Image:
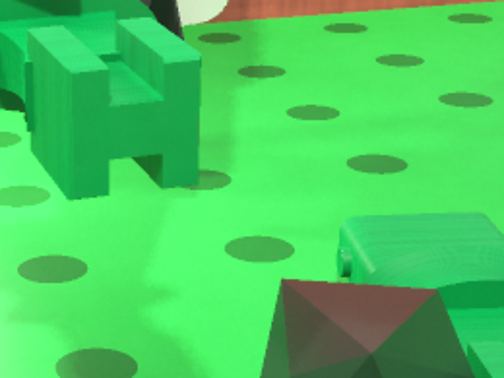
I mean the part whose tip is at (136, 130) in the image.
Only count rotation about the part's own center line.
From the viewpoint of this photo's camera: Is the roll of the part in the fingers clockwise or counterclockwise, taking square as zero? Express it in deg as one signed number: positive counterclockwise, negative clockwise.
-14

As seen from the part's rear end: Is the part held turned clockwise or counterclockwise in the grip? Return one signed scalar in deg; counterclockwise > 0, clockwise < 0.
14

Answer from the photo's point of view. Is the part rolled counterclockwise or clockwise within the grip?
clockwise
